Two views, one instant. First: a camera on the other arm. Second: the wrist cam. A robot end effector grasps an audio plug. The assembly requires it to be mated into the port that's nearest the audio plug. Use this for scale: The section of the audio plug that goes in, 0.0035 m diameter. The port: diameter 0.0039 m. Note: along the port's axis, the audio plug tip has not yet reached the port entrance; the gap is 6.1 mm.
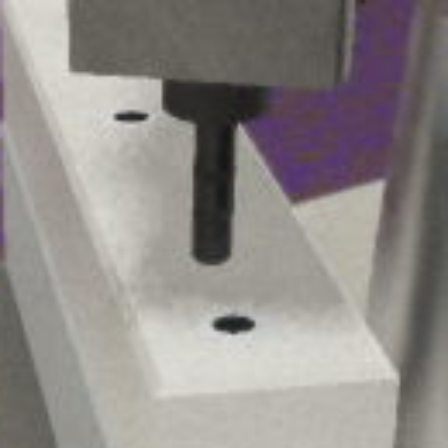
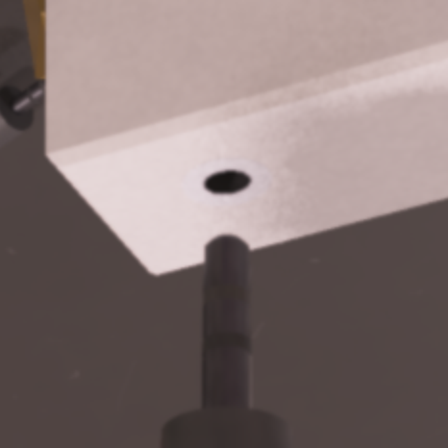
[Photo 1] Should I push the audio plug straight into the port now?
No. Tilt the audio plug's back end 5° away from the camera, pivoting on its leading end. Move the audio plug 2.1 mm right. Then guide it straight in.
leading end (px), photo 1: x=211, y=259
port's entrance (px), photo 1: x=233, y=324
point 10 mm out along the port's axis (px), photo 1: x=237, y=215
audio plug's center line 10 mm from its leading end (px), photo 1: x=215, y=149
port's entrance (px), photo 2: x=227, y=182
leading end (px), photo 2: x=226, y=241
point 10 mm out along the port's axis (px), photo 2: x=238, y=303
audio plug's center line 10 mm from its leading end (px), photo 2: x=226, y=374
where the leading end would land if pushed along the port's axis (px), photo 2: x=220, y=168
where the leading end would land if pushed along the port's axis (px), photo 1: x=209, y=325
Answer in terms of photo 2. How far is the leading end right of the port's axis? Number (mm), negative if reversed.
-0.4
